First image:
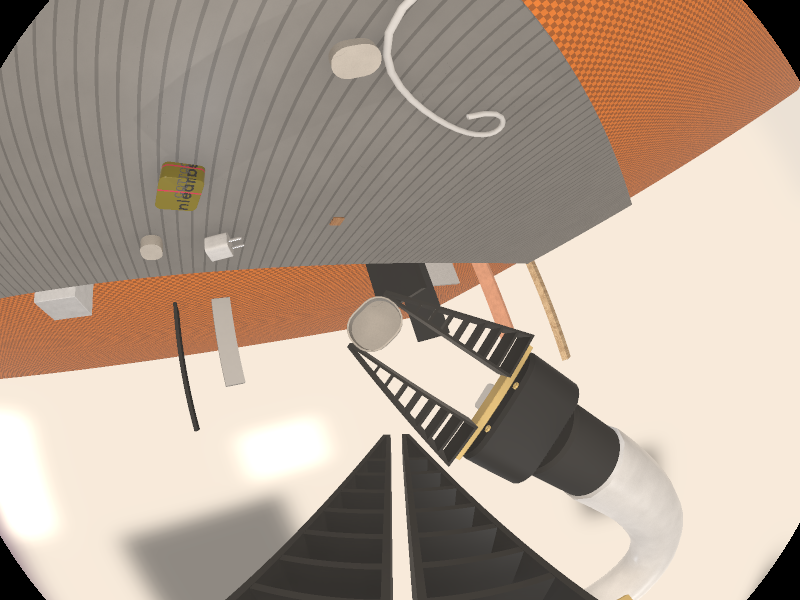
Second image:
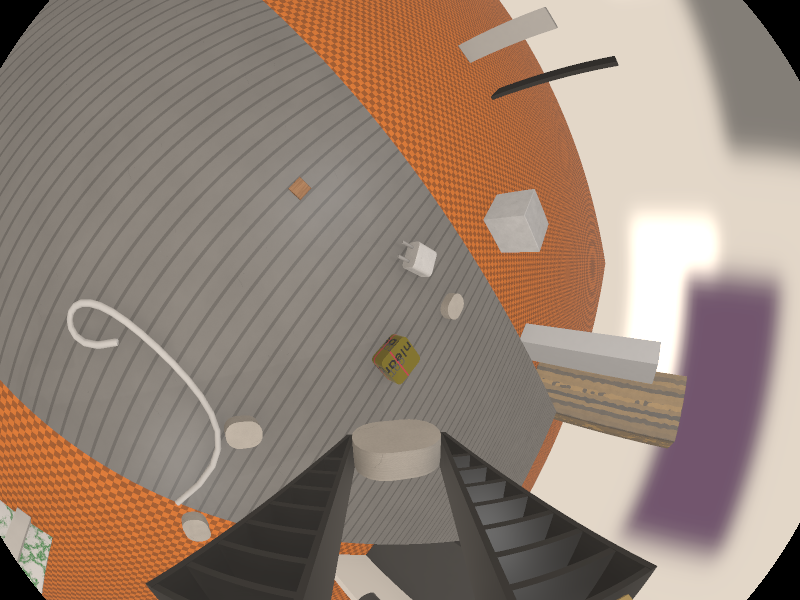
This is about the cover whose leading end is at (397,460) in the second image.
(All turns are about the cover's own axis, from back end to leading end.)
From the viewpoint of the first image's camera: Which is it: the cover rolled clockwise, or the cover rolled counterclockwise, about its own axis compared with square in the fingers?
Clockwise
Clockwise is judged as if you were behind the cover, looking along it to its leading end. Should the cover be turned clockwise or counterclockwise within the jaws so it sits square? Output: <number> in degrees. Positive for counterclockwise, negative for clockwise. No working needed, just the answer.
-11
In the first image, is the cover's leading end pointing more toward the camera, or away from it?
Toward
